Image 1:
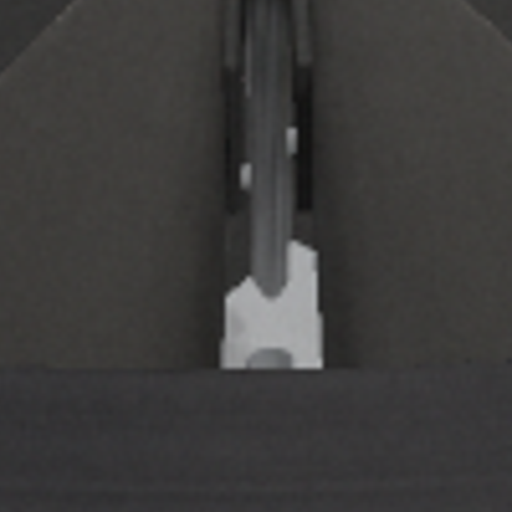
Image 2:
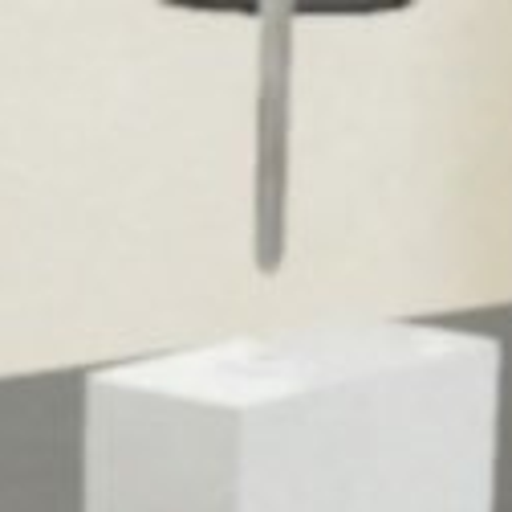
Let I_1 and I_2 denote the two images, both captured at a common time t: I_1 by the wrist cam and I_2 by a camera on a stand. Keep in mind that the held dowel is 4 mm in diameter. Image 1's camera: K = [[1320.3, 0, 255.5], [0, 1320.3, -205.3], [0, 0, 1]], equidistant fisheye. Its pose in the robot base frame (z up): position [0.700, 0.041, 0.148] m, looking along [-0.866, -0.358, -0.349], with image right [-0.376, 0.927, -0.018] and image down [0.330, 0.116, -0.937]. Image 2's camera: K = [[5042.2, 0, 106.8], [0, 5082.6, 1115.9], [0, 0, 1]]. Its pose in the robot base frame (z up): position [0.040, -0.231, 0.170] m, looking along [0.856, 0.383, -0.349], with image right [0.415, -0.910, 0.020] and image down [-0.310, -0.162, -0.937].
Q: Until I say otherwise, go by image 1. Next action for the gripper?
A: It's lined up and straight, so slide it straight in.
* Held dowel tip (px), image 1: (271, 293)
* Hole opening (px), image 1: (270, 363)
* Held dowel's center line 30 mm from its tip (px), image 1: (267, 55)
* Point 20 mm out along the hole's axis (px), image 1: (268, 226)
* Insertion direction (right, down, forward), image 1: [0.02, 0.94, 0.35]
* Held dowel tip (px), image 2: (268, 273)
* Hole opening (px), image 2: (267, 357)
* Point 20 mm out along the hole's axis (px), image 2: (272, 192)
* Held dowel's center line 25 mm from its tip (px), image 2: (274, 64)
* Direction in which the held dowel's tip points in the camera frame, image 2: [-0.02, 0.94, 0.35]
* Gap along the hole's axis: 10.3 mm
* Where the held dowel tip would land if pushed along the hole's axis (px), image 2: (265, 358)
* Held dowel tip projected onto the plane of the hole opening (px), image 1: (272, 360)
